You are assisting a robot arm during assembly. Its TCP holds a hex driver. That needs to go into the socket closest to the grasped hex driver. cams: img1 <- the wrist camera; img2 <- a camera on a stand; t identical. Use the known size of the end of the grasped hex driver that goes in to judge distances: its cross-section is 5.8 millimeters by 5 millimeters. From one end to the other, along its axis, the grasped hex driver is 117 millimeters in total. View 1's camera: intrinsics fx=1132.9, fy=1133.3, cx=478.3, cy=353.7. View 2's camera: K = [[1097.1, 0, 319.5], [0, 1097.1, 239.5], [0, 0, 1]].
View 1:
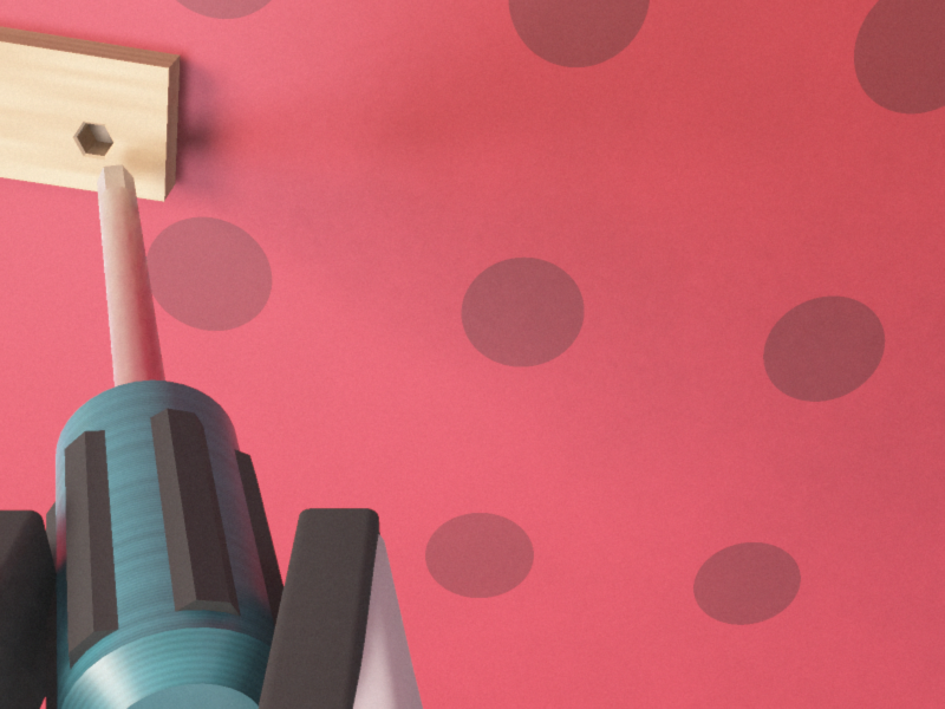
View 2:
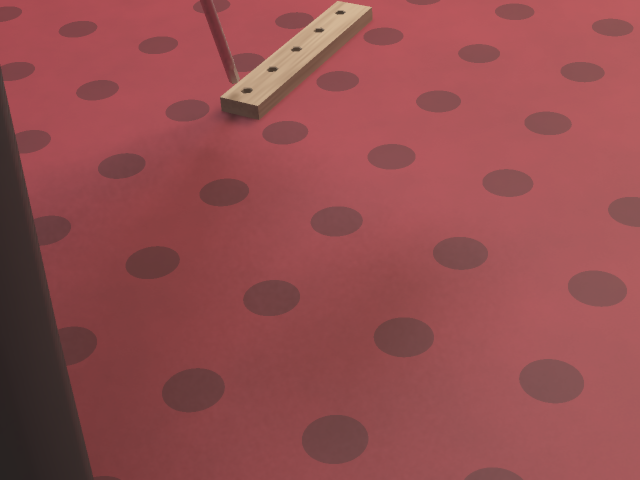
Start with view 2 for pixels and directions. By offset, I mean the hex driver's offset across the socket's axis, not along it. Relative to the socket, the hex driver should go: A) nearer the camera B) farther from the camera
B

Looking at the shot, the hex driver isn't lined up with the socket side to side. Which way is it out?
Left

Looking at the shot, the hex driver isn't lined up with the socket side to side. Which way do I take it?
Right

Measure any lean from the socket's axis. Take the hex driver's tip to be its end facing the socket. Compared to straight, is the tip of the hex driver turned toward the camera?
No

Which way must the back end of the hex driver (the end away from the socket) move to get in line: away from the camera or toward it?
Away from the camera

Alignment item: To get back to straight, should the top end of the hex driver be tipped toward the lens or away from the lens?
The top end should be tipped 14° away from the lens.

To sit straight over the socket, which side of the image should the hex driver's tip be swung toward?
Left

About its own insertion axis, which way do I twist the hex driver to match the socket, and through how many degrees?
Clockwise, through 10 degrees.

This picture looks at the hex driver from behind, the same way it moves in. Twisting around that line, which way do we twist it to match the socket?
Clockwise.

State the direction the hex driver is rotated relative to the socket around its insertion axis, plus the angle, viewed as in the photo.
counterclockwise, 10°
